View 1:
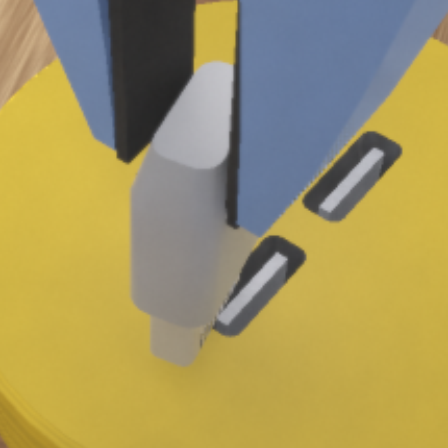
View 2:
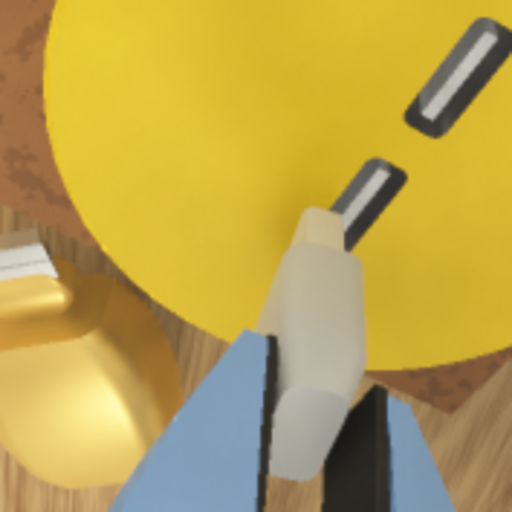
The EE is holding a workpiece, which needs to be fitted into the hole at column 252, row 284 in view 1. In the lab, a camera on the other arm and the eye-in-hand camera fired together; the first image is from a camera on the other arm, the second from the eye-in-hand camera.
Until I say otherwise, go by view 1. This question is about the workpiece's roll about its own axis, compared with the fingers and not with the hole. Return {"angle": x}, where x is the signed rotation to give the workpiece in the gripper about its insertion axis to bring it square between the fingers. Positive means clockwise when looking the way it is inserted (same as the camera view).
{"angle": 13}

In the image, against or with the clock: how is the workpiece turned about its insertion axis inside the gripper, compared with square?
against the clock

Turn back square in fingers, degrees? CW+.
+13°

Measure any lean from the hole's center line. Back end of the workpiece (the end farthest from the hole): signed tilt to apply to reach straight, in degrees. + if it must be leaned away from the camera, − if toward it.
-2°

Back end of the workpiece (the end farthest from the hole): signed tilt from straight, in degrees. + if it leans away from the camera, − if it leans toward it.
2°

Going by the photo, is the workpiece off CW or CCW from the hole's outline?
It's off 13° CCW.

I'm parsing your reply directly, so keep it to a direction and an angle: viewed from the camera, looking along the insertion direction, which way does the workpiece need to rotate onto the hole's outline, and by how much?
clockwise 13°

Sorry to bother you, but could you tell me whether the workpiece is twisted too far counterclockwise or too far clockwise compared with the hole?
Counterclockwise

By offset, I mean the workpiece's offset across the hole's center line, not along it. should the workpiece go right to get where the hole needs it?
yes

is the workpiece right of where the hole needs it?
no

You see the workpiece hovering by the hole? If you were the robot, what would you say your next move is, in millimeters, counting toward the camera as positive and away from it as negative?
-6.8 mm

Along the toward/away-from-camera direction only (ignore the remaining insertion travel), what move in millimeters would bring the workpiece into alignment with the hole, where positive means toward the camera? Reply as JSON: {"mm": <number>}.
{"mm": -6.8}

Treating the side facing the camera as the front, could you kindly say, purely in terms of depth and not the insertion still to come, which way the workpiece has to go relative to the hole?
Toward the back
